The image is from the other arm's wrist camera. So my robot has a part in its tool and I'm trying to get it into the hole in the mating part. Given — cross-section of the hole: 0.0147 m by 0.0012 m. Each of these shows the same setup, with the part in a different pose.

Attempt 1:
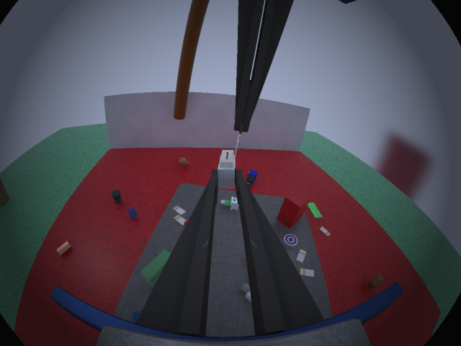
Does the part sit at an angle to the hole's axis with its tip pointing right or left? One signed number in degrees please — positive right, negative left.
-9
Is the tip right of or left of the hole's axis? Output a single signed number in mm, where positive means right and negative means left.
7
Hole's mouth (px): (227,155)

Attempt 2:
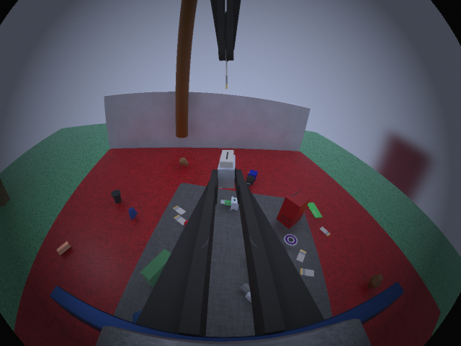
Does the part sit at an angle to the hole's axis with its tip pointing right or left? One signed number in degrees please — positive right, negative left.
0
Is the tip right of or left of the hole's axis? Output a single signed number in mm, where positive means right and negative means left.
0
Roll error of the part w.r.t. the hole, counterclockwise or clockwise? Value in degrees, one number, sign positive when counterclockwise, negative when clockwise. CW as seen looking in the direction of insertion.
0
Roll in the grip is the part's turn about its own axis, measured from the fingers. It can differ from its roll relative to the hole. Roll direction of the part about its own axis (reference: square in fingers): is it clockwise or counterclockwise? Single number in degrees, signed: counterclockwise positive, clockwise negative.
0
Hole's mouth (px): (227,155)

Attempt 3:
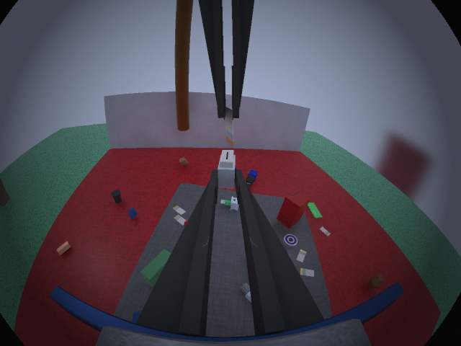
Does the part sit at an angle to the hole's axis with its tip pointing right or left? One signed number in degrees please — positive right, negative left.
0
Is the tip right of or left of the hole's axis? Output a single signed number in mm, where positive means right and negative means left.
2
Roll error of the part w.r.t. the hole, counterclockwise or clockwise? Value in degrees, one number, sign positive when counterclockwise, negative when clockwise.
27
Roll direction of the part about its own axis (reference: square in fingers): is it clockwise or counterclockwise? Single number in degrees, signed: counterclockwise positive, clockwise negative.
27
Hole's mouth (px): (227,155)

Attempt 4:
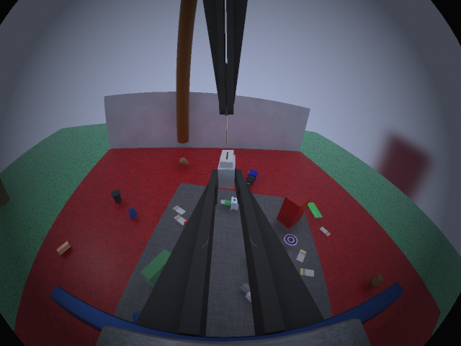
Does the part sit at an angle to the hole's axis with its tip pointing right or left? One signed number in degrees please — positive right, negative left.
0
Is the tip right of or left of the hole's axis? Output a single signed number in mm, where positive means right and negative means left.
0
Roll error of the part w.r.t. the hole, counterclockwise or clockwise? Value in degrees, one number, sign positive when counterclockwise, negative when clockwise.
0
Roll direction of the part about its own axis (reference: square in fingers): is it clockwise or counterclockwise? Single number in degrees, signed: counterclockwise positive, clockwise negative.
0
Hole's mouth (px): (227,155)

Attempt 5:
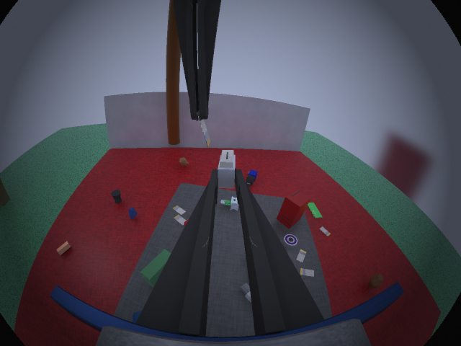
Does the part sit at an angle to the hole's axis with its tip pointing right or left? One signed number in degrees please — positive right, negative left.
14
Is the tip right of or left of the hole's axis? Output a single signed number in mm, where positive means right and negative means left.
-14
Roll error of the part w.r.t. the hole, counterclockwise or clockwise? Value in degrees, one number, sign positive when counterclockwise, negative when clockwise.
2
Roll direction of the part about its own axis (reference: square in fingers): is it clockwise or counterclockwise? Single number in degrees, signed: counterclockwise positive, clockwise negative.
0
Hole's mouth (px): (227,155)

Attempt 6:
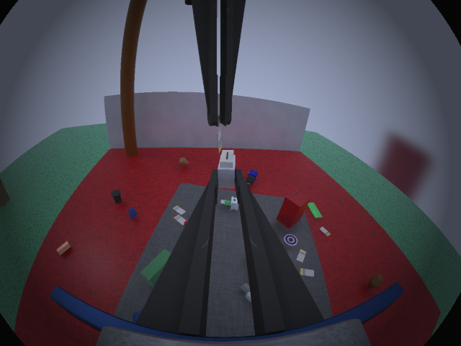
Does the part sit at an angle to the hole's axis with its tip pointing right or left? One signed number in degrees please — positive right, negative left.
2
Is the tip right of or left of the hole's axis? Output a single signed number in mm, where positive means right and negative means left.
-6
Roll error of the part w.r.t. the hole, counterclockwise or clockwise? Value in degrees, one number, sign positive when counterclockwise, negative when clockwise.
-3
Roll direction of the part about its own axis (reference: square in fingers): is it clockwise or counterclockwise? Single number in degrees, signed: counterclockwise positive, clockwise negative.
-26
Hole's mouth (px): (227,155)

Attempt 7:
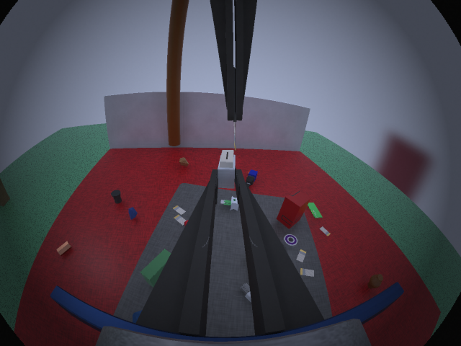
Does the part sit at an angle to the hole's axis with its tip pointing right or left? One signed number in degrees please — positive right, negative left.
1
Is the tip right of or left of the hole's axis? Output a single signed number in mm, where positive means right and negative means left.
6
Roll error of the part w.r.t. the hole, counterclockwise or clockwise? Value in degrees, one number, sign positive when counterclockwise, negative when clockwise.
4
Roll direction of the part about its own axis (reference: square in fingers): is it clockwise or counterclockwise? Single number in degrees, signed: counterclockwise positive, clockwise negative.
0
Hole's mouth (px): (227,155)
